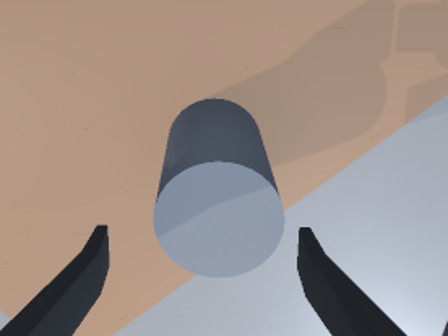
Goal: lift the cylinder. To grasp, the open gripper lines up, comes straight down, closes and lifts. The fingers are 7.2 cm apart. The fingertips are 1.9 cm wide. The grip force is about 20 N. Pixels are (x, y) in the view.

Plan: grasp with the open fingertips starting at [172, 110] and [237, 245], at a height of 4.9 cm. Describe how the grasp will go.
It's held firmly, and lifts cleanly.
